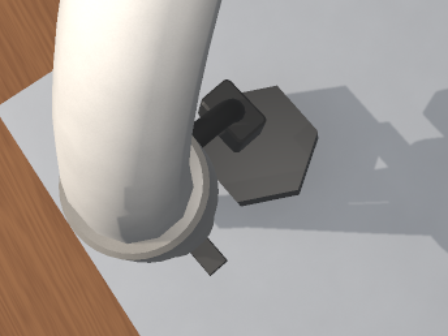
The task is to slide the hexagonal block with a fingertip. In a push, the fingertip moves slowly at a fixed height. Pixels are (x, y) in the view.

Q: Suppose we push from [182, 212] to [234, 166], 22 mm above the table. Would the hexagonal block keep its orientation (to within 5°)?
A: Yes
